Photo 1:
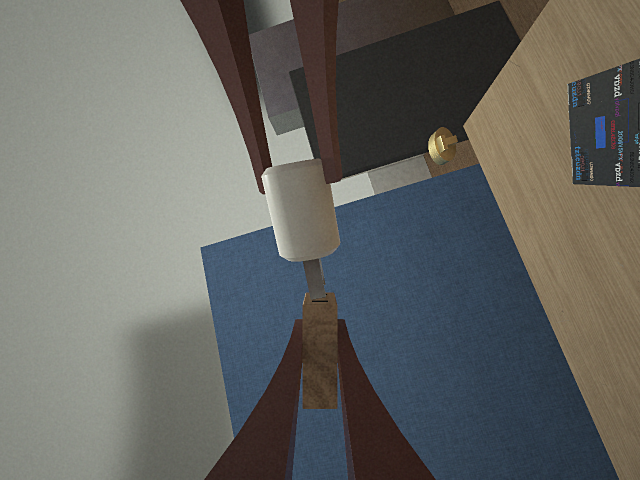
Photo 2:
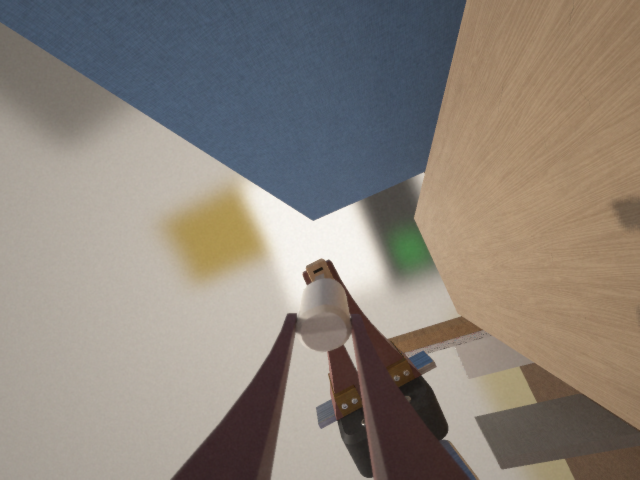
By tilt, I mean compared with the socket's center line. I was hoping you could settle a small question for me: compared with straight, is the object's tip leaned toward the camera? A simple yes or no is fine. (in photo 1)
No
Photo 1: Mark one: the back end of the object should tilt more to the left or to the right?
right
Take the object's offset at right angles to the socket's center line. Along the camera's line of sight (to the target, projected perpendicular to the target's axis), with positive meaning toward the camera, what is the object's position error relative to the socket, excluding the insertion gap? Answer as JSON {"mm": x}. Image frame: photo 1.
{"mm": 3.1}
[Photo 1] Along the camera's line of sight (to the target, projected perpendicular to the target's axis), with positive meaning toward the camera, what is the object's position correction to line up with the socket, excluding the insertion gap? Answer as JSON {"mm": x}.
{"mm": -3.1}
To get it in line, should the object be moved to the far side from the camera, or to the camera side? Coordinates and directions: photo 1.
To the far side from the camera, 3.1 mm.
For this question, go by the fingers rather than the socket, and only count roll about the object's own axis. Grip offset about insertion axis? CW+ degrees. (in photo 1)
-25°
